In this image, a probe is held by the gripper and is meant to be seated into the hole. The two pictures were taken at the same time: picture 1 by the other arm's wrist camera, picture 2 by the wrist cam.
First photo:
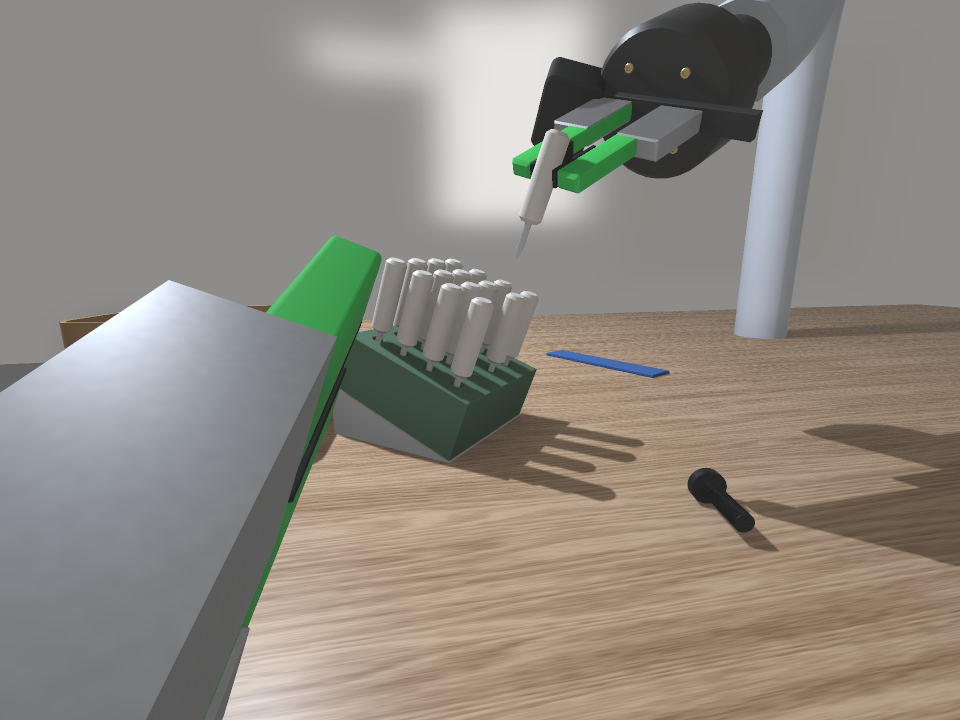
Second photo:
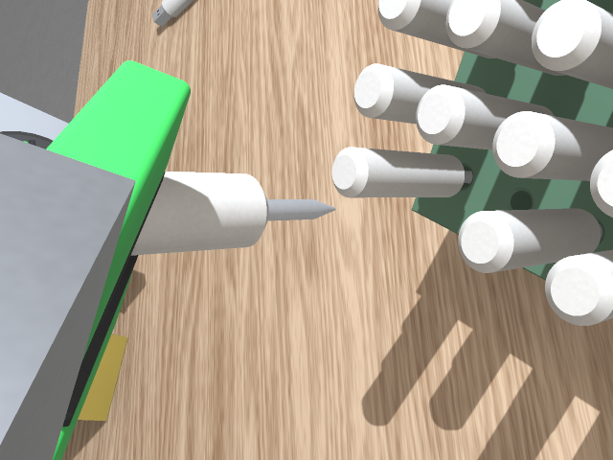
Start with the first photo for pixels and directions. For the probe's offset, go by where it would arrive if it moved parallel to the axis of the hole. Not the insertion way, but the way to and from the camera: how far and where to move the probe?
1.0 mm closer to the camera
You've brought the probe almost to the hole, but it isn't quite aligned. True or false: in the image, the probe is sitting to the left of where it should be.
False
